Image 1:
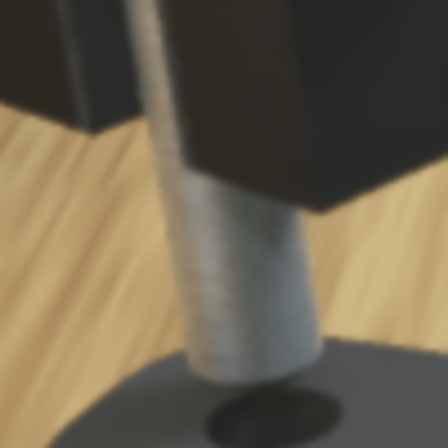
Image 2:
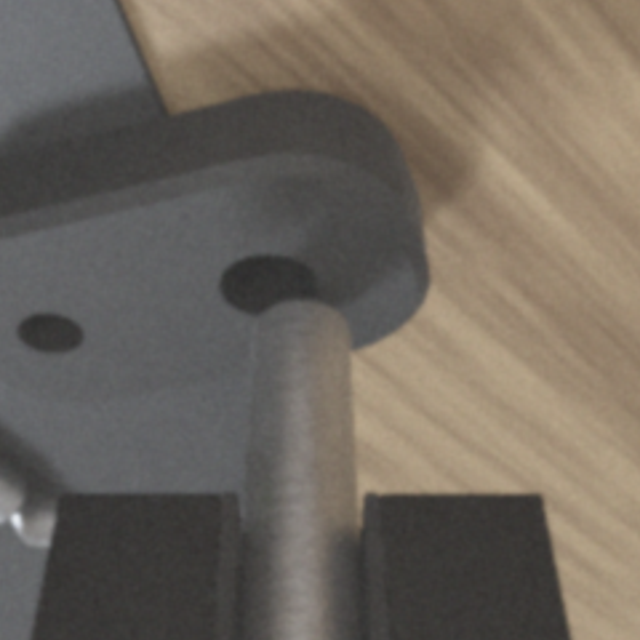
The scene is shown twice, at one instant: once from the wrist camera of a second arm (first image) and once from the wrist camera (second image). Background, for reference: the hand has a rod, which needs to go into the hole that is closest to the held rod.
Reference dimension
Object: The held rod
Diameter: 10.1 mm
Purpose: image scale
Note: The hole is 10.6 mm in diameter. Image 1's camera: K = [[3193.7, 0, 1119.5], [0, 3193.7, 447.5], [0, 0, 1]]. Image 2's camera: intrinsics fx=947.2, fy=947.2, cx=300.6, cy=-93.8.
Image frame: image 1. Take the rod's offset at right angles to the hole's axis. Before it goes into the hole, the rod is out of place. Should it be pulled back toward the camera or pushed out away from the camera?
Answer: Pulled back
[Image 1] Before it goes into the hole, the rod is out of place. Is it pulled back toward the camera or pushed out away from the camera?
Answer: Pushed out
